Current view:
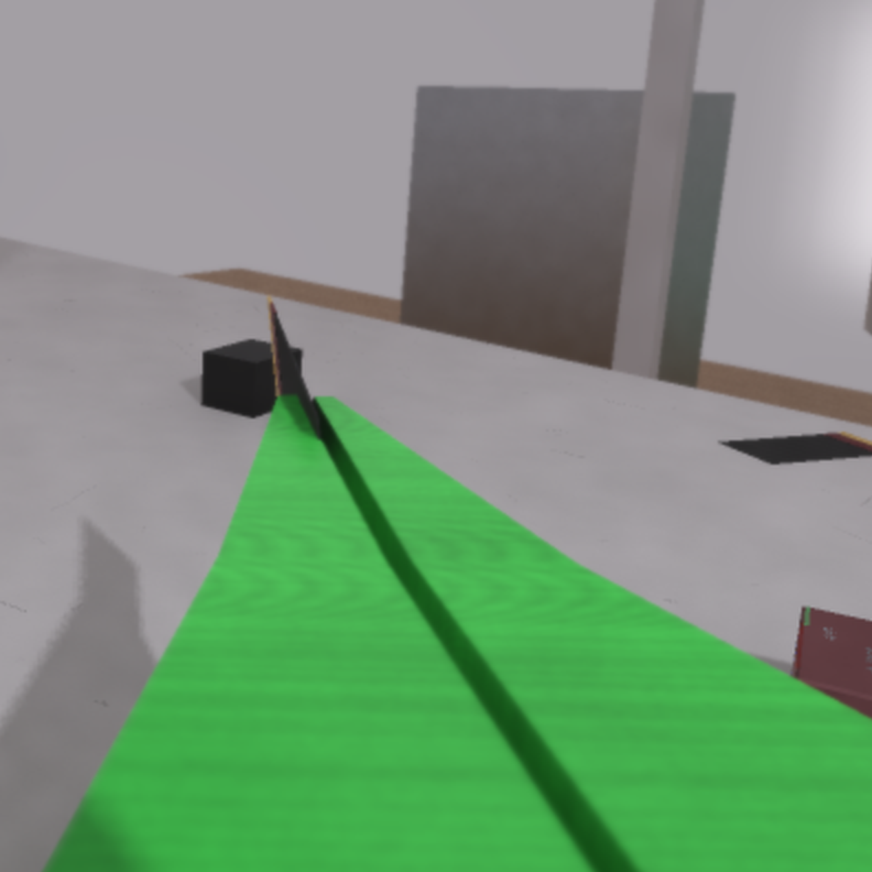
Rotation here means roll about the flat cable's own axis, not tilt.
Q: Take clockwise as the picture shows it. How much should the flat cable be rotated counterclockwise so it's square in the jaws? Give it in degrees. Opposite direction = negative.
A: -9
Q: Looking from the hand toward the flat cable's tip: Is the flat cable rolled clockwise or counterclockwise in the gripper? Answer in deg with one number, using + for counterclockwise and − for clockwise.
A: +9
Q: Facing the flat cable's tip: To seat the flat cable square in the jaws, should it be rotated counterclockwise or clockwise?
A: counterclockwise
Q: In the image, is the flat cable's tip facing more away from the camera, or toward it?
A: away
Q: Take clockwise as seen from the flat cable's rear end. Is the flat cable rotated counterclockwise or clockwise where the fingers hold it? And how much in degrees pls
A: counterclockwise, 9°
